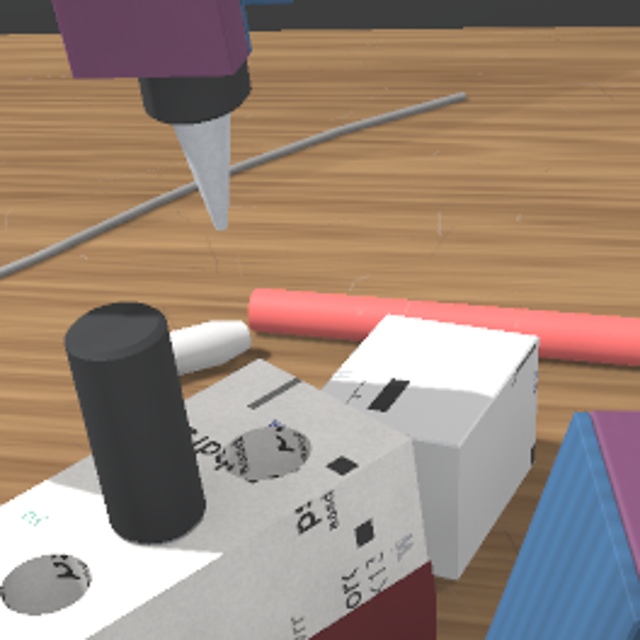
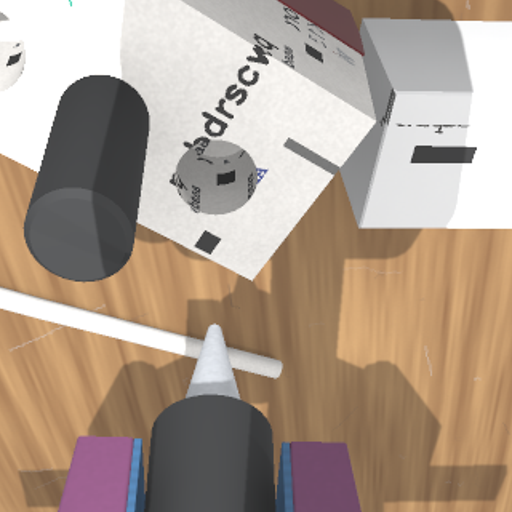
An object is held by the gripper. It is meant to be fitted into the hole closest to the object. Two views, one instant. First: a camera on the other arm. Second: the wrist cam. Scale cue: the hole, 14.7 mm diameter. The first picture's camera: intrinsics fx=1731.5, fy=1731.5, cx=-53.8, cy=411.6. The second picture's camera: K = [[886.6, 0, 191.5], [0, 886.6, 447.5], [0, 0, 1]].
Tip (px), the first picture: [221, 227]
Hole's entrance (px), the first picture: [265, 452]
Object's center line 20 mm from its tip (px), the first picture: [199, 107]
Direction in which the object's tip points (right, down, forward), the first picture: [0.25, 0.81, 0.53]
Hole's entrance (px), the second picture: [216, 178]
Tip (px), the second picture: [214, 329]
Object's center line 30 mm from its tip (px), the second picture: [210, 488]
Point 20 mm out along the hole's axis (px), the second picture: [214, 243]
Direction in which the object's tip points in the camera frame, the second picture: [0.03, -0.74, 0.68]
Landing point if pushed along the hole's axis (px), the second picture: [218, 176]
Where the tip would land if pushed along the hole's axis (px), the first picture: [263, 451]
